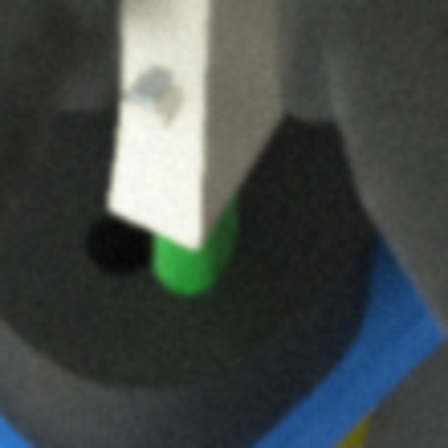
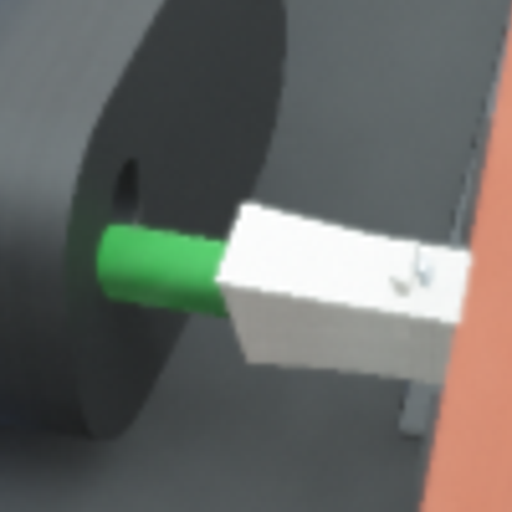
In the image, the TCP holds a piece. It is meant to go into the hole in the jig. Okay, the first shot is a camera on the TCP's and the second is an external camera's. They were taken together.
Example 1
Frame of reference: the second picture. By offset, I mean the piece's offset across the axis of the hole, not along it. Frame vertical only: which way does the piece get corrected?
Toward the top
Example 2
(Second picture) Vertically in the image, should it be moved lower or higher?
Higher
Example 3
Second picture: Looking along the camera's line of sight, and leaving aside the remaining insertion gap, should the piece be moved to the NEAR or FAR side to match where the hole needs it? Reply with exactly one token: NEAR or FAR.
FAR
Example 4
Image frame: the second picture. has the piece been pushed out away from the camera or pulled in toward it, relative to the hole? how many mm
pulled in toward the camera, 2 mm
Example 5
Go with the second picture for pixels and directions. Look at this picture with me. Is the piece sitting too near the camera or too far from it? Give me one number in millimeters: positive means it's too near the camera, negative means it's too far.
+2 mm
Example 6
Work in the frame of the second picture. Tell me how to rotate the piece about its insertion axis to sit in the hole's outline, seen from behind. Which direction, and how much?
Clockwise, 17 degrees
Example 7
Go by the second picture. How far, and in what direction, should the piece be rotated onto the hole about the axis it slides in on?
17 degrees clockwise
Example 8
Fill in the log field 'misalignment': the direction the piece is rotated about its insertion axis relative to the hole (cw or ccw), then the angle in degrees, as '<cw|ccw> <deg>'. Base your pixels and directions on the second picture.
ccw 17
